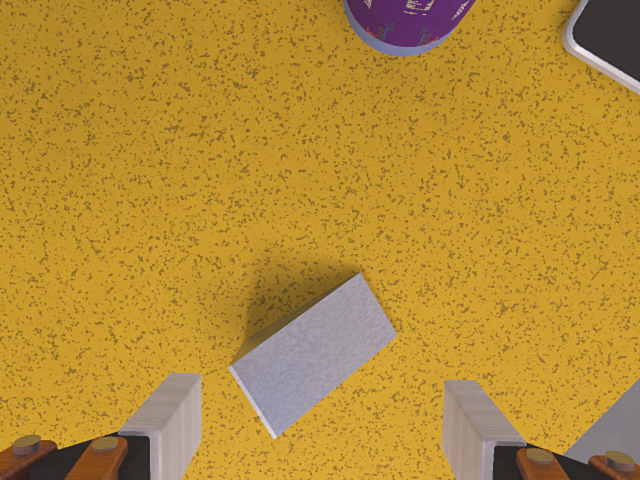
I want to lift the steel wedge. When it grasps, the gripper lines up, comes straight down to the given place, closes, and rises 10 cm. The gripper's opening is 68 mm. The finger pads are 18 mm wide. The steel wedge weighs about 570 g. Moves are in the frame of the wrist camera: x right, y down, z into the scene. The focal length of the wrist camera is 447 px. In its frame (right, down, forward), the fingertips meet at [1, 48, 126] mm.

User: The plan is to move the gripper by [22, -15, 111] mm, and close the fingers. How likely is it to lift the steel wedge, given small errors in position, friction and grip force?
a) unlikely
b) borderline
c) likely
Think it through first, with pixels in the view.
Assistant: Open fingertips: [297, 301] and [425, 304]
Their height above the table: 14 mm
Way in: a finger hits the steel wedge at [287, 324].
Answer: a
